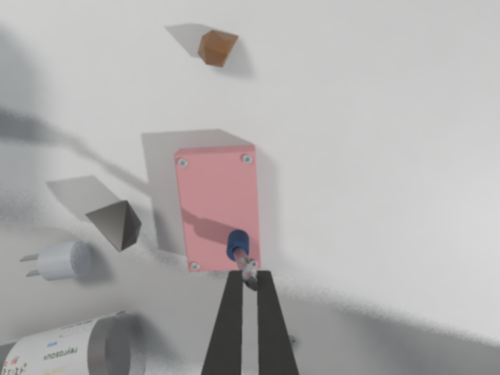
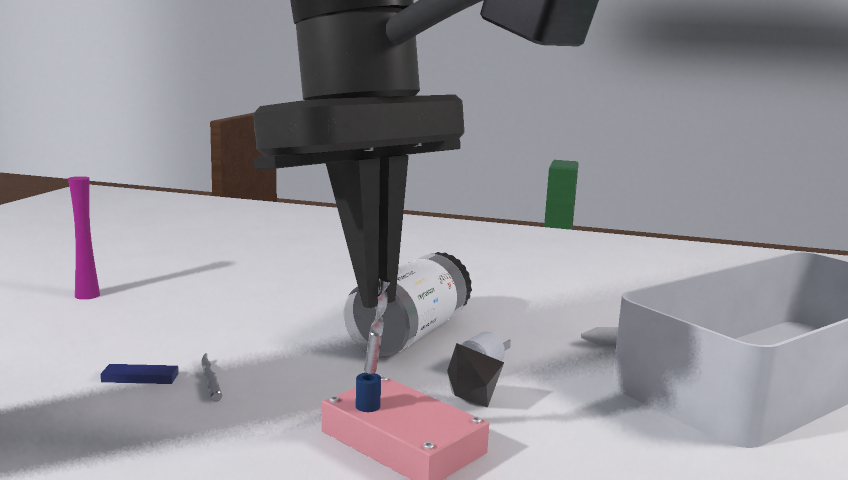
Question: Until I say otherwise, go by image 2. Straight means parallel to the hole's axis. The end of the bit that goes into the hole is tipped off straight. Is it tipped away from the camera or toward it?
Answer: away
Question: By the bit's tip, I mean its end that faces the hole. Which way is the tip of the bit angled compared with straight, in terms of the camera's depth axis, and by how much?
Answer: Away from the camera, 17.6°
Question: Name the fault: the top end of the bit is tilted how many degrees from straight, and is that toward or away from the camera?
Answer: 17.6 degrees toward the camera
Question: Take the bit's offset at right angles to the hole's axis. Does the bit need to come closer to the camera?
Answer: No.
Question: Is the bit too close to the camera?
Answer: Yes.
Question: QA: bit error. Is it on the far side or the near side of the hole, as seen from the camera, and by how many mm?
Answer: Near side, 2.4 mm
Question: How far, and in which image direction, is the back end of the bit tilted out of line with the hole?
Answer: 5.6° to the right
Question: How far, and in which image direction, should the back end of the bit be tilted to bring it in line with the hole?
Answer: 5.6° to the left
